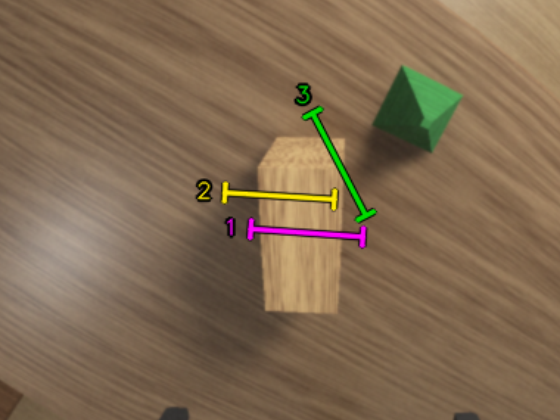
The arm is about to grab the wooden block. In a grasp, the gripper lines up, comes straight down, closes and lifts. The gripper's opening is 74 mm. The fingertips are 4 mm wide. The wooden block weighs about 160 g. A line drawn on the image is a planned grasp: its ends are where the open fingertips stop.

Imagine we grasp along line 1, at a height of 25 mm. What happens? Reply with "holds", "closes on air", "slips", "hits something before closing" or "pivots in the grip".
holds
